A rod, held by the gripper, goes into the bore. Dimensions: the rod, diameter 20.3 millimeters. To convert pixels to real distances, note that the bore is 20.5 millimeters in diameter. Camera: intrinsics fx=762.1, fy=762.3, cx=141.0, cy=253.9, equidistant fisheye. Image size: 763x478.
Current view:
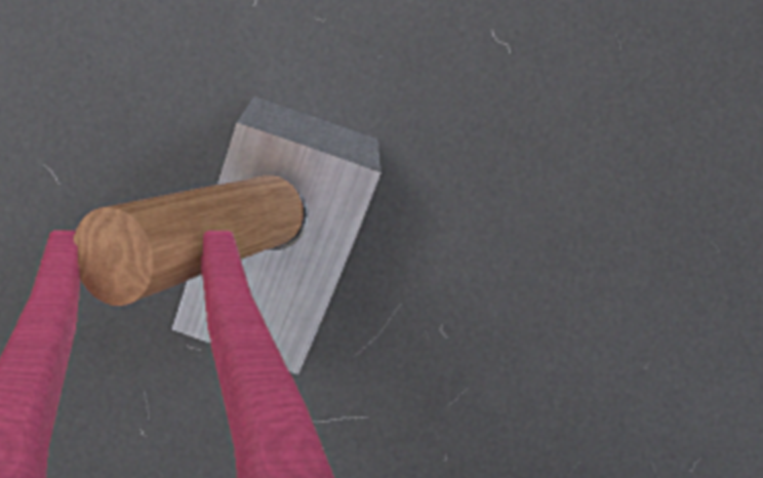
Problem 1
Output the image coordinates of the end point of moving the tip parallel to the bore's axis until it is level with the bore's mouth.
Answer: [272, 204]
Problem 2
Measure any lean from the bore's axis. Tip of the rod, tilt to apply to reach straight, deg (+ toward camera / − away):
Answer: 5°
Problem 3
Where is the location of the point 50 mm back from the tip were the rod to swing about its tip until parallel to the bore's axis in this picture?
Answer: [245, 285]
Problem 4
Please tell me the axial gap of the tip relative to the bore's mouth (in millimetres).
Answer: 5.2 mm
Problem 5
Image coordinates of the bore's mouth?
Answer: [271, 215]
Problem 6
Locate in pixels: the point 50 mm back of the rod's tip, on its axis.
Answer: [178, 237]
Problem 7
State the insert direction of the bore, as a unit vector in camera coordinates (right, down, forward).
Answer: [0.27, -0.39, 0.88]
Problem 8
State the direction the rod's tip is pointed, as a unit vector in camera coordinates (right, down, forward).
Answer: [0.57, -0.17, 0.81]
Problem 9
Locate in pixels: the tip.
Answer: [270, 210]
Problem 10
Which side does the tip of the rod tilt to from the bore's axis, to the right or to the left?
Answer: Right
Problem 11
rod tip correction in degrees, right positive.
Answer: -21
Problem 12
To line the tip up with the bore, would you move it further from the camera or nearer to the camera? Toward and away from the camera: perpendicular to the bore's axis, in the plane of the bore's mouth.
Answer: Further
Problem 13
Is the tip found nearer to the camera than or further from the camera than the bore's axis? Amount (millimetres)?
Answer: Nearer, 3.5 mm
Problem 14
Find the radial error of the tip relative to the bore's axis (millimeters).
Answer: 3.5 mm
